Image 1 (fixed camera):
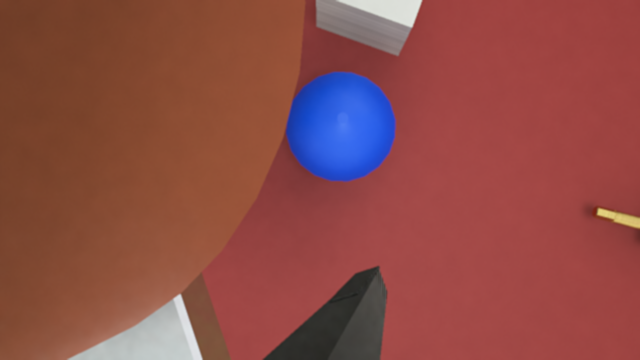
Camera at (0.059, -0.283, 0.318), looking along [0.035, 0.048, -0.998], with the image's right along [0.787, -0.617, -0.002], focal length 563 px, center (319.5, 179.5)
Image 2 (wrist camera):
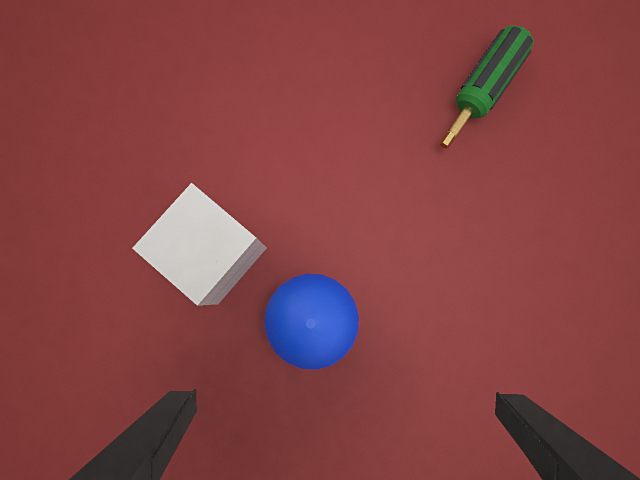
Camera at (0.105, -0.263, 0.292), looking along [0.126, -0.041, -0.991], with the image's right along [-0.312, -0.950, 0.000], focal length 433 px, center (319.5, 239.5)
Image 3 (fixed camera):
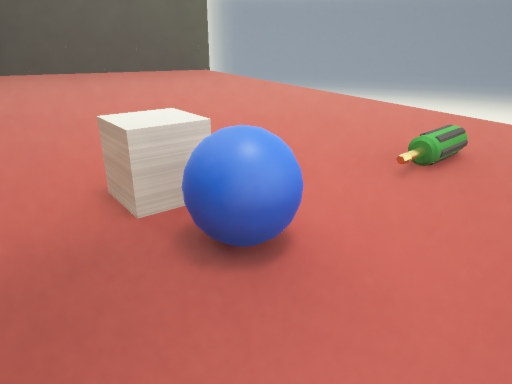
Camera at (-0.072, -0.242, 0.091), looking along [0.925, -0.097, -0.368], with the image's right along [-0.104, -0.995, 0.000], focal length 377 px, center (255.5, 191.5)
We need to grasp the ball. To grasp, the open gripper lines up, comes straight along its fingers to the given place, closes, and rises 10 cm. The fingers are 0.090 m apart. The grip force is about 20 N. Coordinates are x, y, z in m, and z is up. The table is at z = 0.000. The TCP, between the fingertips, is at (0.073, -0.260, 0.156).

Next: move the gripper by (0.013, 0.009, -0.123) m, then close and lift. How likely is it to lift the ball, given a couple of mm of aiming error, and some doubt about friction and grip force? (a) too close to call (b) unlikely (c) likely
c

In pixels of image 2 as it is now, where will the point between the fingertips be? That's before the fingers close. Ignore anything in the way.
(312, 335)

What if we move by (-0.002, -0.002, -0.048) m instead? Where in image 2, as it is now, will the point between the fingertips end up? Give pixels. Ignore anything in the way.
(345, 378)

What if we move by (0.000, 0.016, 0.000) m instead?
(295, 418)
